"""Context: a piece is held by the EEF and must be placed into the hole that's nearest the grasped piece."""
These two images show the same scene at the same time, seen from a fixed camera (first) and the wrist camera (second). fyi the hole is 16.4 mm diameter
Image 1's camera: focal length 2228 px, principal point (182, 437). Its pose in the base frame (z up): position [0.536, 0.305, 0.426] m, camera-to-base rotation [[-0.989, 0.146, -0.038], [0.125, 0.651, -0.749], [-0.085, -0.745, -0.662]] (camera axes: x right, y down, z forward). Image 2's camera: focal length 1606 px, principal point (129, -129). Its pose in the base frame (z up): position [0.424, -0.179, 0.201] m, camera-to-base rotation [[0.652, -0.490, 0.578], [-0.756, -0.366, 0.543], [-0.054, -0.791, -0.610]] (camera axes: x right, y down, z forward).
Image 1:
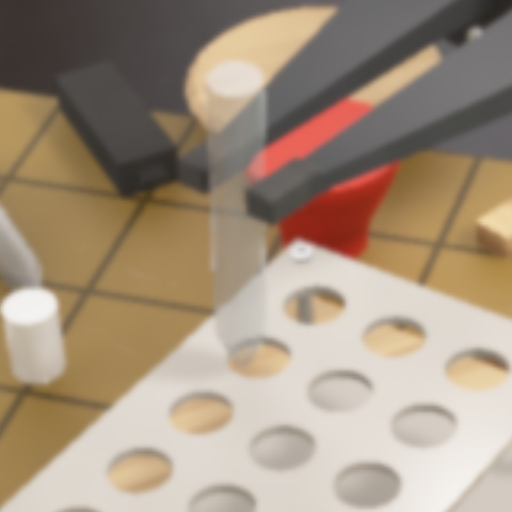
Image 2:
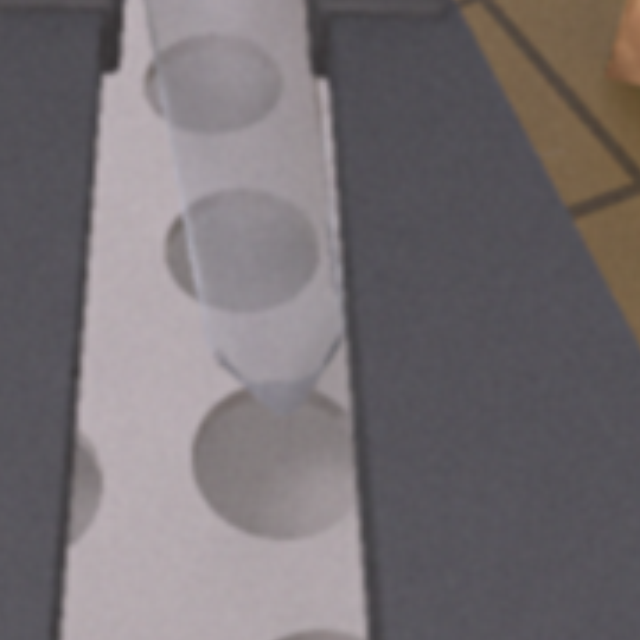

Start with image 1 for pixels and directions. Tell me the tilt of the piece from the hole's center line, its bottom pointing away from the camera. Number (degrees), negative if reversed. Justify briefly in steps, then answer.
If it were straight, the piece would be seen about 50° from end-on
It's seen about 45° from end-on
Its top leans 50 - 45 = 5° towards the camera, so its bottom points away from the camera
Answer: +5
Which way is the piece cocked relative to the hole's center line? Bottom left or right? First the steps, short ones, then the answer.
Bottom at (242, 362)
50 mm back along its center line: (238, 211)
If it were straight, that would be at (228, 200)
The difference has a component of 8.8 px right
At about 4.24 px/mm, that's 8.8 / 4.24 = 2.1 mm
Its top leans asin(2.1 / 50) = 2° that way, so its bottom points left
Answer: left
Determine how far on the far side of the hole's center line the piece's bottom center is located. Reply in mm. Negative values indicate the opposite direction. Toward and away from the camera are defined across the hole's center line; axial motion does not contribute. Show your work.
Image 1: bottom at (242, 362), hole at (258, 357)
Image 2: bottom at (285, 402), hole at (279, 457)
Let g be the gap along the axis, d the offset away from image 1's camera, and s the offset to the right in image 1
s ≈ -4.2 mm
In image 1 it looks -1.0 mm out along the axis: 0.77 g + 0.64 d = -1.0
In image 2 it looks 5.0 mm out along the axis: 0.53 g - 0.56 d - 0.63 s = 5.0
Solving: g = 1.2 mm, d = -3.0 mm
Answer: -3.0
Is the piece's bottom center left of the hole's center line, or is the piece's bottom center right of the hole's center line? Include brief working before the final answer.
Bottom at (242, 362), hole at (258, 357)
Gap along the axis ≈ 1.2 mm
Pushed straight in, it lands at (242, 366)
Its miss has a component of 16.8 px left
Scale that way ≈ 3.96 px/mm
Offset = 16.8 / 3.96 = 4.2 mm
Answer: left
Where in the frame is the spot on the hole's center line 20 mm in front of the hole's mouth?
(253, 294)
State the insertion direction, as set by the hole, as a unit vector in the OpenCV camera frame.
[0.08, 0.74, 0.66]
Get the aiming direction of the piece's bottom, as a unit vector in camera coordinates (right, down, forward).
[0.04, 0.69, 0.73]
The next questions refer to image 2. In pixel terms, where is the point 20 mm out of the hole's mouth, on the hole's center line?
(279, 324)
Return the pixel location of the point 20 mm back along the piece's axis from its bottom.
(265, 262)
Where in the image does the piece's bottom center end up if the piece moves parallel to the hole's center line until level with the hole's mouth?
(285, 409)
